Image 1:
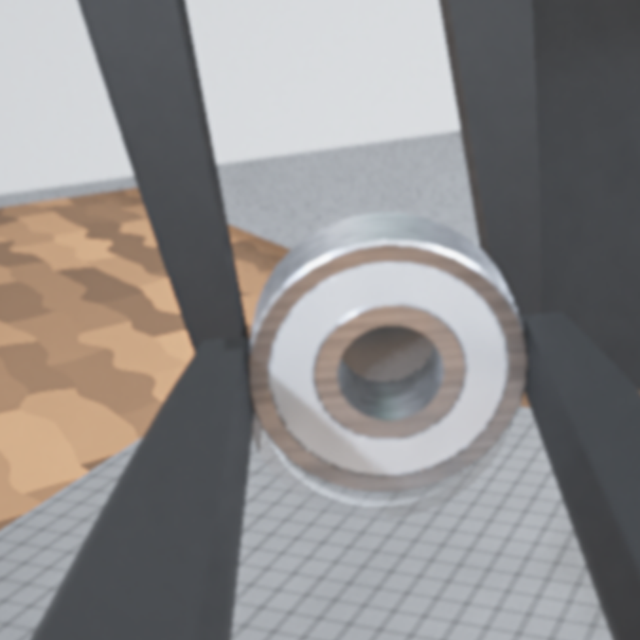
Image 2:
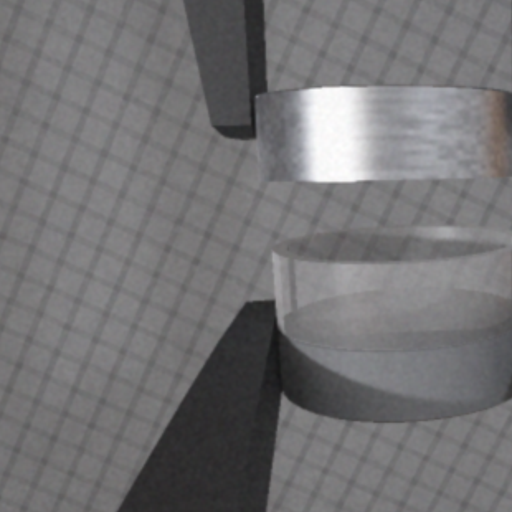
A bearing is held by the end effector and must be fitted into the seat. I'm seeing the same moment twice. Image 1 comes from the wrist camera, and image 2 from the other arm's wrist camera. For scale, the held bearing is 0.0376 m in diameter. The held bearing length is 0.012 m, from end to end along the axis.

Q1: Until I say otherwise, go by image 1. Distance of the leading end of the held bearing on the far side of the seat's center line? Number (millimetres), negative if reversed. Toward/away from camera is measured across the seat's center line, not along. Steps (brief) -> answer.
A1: Image 1: leading end at x=385, y=337, seat at x=384, y=400
Image 2: leading end at x=390, y=178, seat at x=402, y=241
Let g be the gap along the axis, d the offset away from image 1's camera, and s the offset to the right in image 1
s ≈ 1.7 mm
In image 1 it looks -8.9 mm out along the axis: 0.41 g + 0.91 d - 0.01 s = -8.9
In image 2 it looks 9.3 mm out along the axis: 0.99 g + 0.15 d = 9.3
Solving: g = 11.7 mm, d = -15.0 mm
Answer: -15.0
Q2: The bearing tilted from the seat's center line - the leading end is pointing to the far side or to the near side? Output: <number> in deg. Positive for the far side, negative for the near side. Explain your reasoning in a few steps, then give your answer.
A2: If it were straight, the bearing would be seen about 21° from end-on
It's seen about 25° from end-on
Its back end leans 25 - 21 = 4° to the far side, so its leading end points to the near side
Answer: -4
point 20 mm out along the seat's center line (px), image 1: x=392, y=458
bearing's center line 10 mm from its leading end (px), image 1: x=390, y=367
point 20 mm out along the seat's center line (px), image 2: x=397, y=120
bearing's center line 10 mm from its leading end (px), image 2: x=388, y=109
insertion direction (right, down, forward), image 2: [0.02, 0.98, 0.19]
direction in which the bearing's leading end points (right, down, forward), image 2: [0.02, 0.99, 0.13]
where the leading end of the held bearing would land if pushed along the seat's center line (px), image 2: x=393, y=257
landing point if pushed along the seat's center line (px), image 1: x=381, y=309
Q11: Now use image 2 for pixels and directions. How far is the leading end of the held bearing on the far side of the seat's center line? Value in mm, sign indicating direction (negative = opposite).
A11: -15.1
